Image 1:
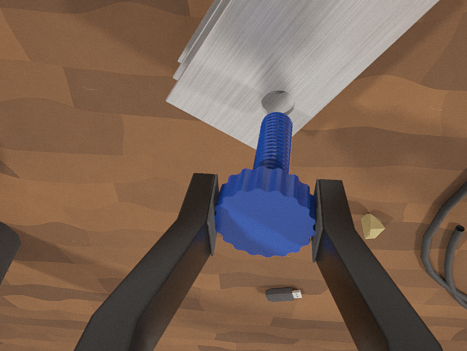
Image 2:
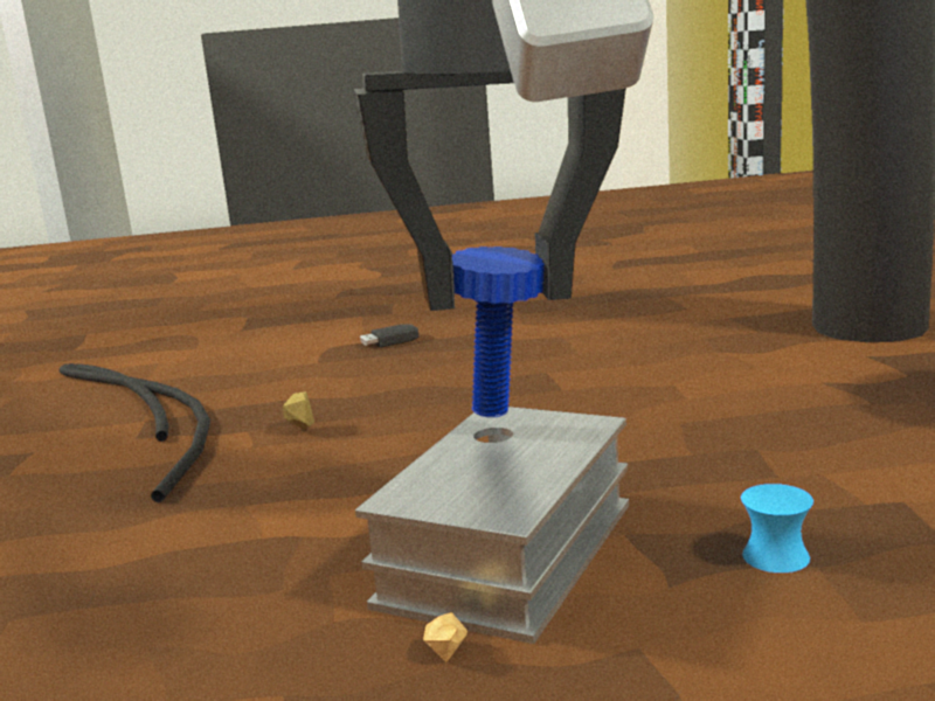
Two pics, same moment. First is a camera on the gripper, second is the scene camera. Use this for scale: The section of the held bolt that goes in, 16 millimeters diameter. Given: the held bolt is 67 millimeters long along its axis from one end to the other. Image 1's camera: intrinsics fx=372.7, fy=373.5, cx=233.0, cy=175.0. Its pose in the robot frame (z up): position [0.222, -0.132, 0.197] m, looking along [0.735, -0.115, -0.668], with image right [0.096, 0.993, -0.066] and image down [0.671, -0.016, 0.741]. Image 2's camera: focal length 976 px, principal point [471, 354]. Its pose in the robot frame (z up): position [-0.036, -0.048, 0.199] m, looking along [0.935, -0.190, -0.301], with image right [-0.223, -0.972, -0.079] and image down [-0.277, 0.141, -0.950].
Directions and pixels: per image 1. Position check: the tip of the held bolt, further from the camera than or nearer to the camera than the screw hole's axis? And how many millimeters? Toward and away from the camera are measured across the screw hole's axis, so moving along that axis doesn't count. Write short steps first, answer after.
Image 1: tip at [277, 124], screw hole at [277, 104]
Image 2: tip at [490, 410], screw hole at [493, 435]
Let g be the gap along the axis, d the offset away from image 1's camera, and s the offset to the right in image 1
s ≈ -0.7 mm
In image 1 it looks 9.8 mm out along the axis: 0.6 g + 0.8 d = 9.8
In image 2 it looks 10.5 mm out along the axis: 0.93 g + 0.37 d - 0.08 s = 10.5
Solving: g = 9.1 mm, d = 5.5 mm
=> Further, 5.5 mm
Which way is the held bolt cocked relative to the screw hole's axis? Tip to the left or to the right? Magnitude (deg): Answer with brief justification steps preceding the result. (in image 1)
Tip at [277, 124]
50 mm back along its center line: [267, 194]
If it were straight, that would be at [278, 203]
The difference has a component of 10.6 px to the left
At about 2.46 px/mm, that's 10.6 / 2.46 = 4.3 mm
Its back end leans asin(4.3 / 50) = 5° that way, so its tip points to the right
=> Right, 5°
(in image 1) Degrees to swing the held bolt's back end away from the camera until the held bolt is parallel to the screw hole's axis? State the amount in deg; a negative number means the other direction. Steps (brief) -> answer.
Tip at [277, 124]
50 mm back along its center line: [267, 194]
If it were straight, that would be at [278, 203]
The difference has a component of 8.2 px nearer to the camera
At about 1.53 px/mm, that's 8.2 / 1.53 = 5.4 mm
Its back end leans asin(5.4 / 50) = 6° that way, so its tip points further from the camera
=> 6
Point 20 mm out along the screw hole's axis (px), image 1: [278, 130]
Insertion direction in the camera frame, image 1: [0.07, -0.74, 0.67]
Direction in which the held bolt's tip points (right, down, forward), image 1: [0.16, -0.66, 0.73]
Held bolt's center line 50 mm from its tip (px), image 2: [494, 299]
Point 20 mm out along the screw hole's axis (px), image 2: [489, 390]
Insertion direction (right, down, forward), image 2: [0.08, 0.95, 0.30]
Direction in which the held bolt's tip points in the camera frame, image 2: [-0.03, 0.92, 0.38]
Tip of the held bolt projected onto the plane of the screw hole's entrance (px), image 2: [491, 430]
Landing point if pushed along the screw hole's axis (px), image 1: [276, 112]
